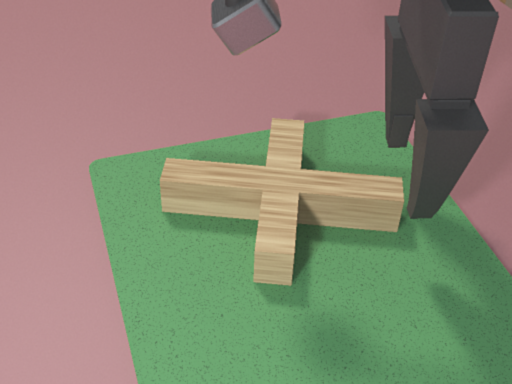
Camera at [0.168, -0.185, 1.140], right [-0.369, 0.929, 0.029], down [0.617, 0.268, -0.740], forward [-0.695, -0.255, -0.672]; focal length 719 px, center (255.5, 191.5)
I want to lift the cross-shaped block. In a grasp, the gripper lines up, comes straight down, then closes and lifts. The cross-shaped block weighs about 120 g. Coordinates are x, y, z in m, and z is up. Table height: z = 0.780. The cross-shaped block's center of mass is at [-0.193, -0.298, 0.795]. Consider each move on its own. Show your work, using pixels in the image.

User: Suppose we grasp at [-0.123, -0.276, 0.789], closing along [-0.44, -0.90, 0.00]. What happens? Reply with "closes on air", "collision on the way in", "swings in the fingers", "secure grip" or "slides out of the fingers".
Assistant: Open fingertips: [243, 251] and [310, 306]
Their height above the table: 0.009 m
Way in: clear.
The fingers overlap it by 0.020 m from their tips.
They meet a corner or a slope.
That's too steep for friction to hold.
Answer: slides out of the fingers

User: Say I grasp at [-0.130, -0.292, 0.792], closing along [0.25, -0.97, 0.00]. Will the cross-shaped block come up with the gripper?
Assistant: Open fingertips: [210, 255] and [304, 266]
Their height above the table: 0.012 m
Way in: clear.
The fingers overlap it by 0.018 m from their tips.
Width at the pads: 0.025 m
Once gripped, the pads press on it head-on.
Weight: about 120 g
Center of mass: [280, 194], 0.063 m horizontally from the middle of where it's gripped
The pads can hold that.
Answer: Yes.

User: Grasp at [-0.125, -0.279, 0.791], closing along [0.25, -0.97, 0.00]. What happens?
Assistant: Open fingertips: [224, 268] and [320, 278]
Their height above the table: 0.011 m
Way in: clear.
The fingers overlap it by 0.019 m from their tips.
Width at the pads: 0.024 m
Once gripped, the pads press on it head-on.
Weight: about 120 g
Center of mass: [280, 194], 0.069 m horizontally from the middle of where it's gripped
The pads can hold that.
Answer: It's held firmly, and lifts cleanly.

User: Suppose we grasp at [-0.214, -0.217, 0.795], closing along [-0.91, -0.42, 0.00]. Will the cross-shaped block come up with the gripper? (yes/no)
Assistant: Open fingertips: [391, 177] and [409, 238]
Their height above the table: 0.015 m
Way in: clear.
The fingers overlap it by 0.015 m from their tips.
Width at the pads: 0.025 m
Once gripped, the pads press on it about 5° from head-on.
Weight: about 120 g
Center of mass: [280, 194], 0.082 m horizontally from the middle of where it's gripped
The pads can hold that.
Answer: yes

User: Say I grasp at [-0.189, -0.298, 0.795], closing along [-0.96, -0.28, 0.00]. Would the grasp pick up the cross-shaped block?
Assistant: Open fingertips: [276, 229] and [282, 170]
Their height above the table: 0.015 m
Way in: a finger hits the cross-shaped block at [291, 154].
Answer: No
